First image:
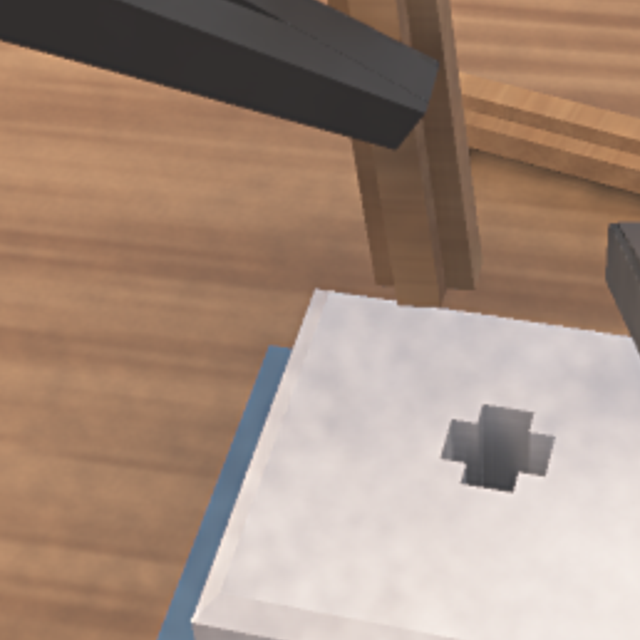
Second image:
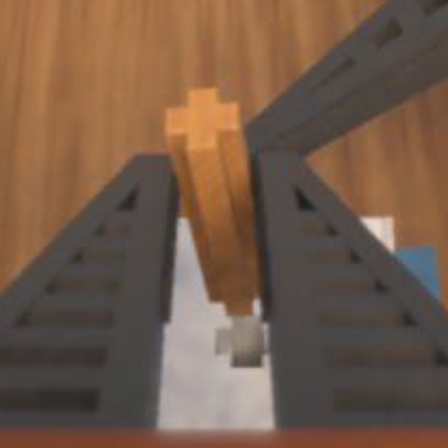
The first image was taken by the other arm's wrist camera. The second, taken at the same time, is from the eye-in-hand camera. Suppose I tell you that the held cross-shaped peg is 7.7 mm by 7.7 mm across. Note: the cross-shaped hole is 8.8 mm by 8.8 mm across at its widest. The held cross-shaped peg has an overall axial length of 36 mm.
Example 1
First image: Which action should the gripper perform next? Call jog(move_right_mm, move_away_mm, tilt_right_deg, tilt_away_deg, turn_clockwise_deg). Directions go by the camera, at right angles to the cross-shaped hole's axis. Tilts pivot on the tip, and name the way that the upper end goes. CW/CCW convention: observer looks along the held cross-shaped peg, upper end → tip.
jog(5.1, -1.2, 5, -5, 2)
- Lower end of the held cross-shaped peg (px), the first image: [429, 275]
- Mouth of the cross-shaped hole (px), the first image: [497, 447]
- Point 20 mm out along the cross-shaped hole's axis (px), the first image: [497, 278]
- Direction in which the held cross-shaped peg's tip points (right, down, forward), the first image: [0.17, 0.76, 0.63]
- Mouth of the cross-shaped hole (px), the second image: [247, 341]
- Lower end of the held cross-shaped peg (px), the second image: [240, 290]
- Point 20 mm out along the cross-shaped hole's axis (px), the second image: [240, 252]
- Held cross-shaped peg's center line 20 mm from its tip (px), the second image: [220, 201]
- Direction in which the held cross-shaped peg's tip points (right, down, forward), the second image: [0.12, 0.57, 0.81]
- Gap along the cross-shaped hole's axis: 19.2 mm
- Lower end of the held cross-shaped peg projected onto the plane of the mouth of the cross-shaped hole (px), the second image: [246, 373]
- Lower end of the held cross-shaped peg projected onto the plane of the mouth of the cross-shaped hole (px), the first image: [435, 437]
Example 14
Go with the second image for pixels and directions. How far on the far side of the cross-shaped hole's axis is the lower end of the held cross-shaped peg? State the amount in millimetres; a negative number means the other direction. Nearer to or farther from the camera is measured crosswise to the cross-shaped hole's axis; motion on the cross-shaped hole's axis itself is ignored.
-5.2
